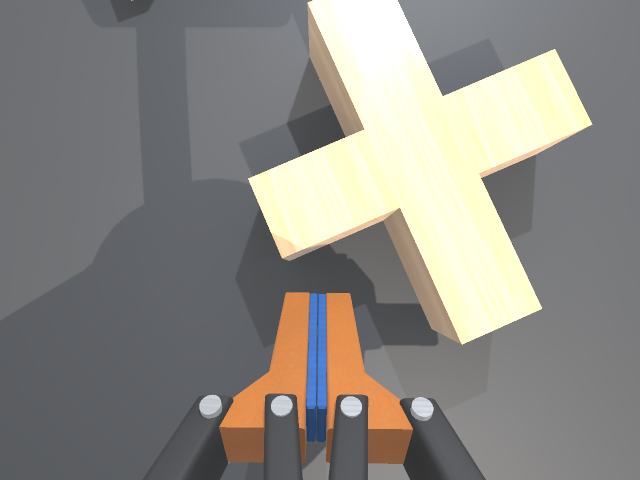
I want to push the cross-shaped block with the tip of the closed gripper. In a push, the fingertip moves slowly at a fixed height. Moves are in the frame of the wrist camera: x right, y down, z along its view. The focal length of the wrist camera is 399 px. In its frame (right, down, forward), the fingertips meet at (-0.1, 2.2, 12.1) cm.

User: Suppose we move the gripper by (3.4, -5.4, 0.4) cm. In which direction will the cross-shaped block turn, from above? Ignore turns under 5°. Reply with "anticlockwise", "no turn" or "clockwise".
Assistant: no turn

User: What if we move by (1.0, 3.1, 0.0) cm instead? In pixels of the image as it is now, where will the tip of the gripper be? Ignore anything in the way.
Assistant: (352, 413)
